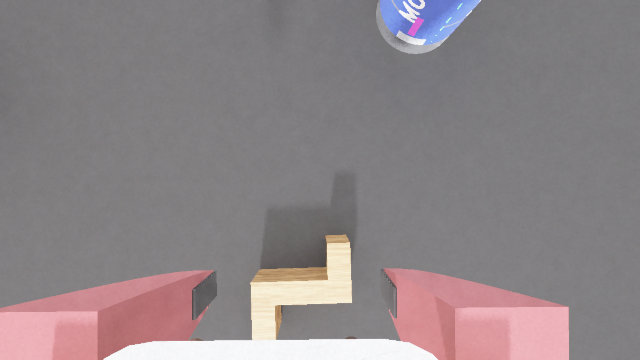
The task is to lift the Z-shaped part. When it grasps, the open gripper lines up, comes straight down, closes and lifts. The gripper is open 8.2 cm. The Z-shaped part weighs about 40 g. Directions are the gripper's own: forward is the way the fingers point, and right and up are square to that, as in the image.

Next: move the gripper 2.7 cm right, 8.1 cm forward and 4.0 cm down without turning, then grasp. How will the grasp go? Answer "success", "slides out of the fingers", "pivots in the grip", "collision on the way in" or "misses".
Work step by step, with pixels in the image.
Open fingertips: (288, 295) and (390, 294)
Their height above the table: 1.2 cm
Way in: a finger hits the Z-shaped part at (285, 296).
Answer: collision on the way in

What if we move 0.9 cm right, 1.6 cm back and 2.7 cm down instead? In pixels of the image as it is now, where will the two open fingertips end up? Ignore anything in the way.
(223, 358) and (410, 356)

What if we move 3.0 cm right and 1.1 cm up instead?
(277, 261) and (440, 260)

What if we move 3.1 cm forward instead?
(235, 264) and (368, 263)

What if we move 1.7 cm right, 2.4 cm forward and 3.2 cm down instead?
(260, 321) and (399, 320)
